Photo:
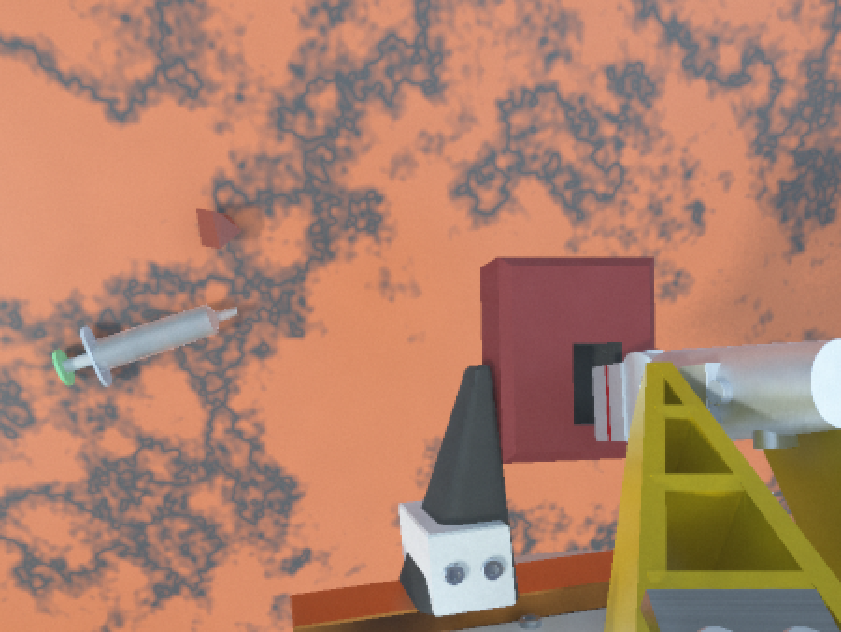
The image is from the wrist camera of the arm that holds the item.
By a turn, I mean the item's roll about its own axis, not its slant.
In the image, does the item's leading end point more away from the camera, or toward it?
Away
